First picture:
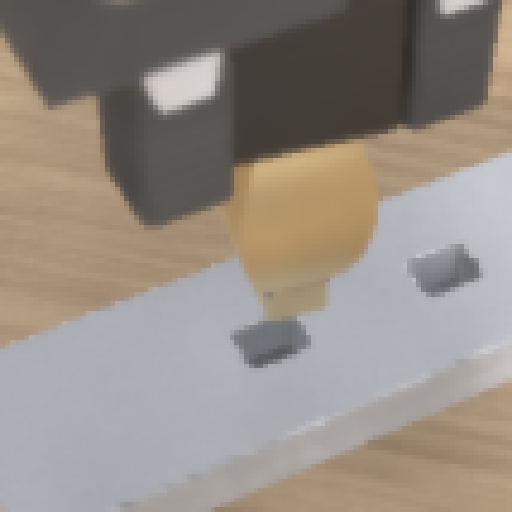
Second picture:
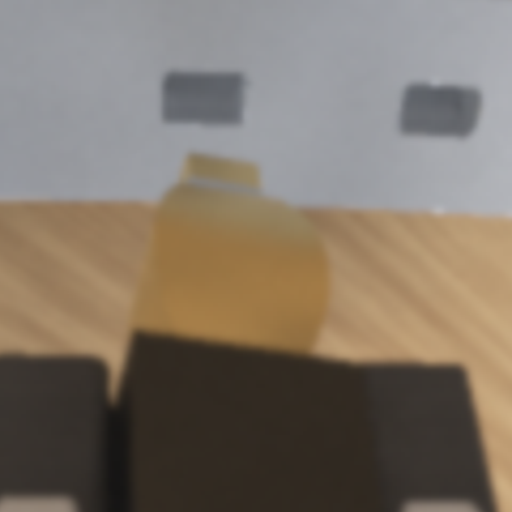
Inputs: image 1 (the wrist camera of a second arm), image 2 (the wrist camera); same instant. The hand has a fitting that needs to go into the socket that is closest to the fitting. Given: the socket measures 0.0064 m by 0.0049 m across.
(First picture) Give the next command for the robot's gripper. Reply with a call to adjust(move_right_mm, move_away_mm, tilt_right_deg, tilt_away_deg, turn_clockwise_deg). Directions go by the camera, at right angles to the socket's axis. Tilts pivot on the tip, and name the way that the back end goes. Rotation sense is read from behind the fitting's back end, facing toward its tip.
adjust(-1.8, 1.5, 0, 0, -10)

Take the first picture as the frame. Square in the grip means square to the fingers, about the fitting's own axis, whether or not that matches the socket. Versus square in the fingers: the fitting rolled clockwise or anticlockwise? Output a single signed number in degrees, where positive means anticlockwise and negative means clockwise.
-10
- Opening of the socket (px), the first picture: (271, 339)
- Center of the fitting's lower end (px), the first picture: (291, 299)
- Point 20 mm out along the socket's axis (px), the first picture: (270, 181)
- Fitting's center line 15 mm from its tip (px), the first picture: (292, 174)
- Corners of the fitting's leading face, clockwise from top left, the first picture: (254, 290), (314, 275), (329, 308), (268, 324)
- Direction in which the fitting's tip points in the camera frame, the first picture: [0.00, 0.60, 0.80]
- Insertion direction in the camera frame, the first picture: [0.00, 0.61, 0.80]
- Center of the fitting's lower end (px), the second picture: (217, 178)
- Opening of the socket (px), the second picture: (203, 100)
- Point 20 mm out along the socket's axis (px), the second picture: (214, 271)
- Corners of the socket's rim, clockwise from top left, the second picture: (163, 72), (247, 75), (242, 127), (161, 124)
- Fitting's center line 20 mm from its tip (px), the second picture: (230, 376)
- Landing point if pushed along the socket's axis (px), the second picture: (213, 123)
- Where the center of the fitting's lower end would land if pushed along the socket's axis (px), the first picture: (291, 351)
